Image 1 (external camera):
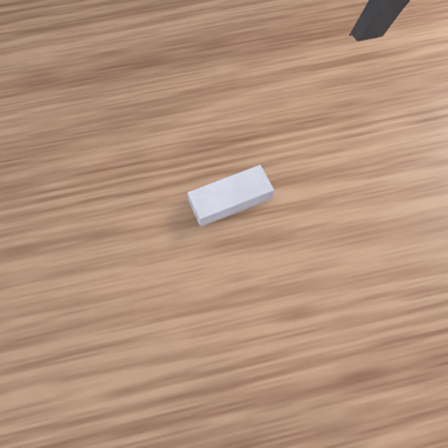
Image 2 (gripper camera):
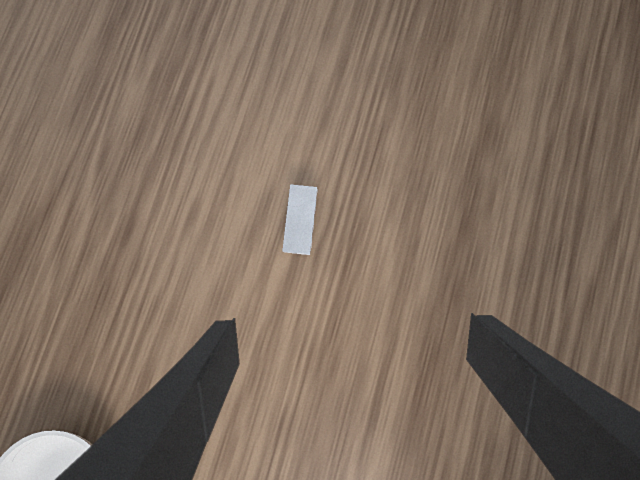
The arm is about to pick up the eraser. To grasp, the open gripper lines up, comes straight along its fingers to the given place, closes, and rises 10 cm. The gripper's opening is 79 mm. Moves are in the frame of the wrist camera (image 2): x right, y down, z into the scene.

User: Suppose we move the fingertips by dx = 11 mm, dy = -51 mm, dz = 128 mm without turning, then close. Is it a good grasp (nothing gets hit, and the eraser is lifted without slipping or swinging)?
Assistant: No.

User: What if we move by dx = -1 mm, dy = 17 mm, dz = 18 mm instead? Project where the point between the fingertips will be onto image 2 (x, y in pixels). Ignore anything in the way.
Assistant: [346, 366]

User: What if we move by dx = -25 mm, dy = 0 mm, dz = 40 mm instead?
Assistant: [290, 310]
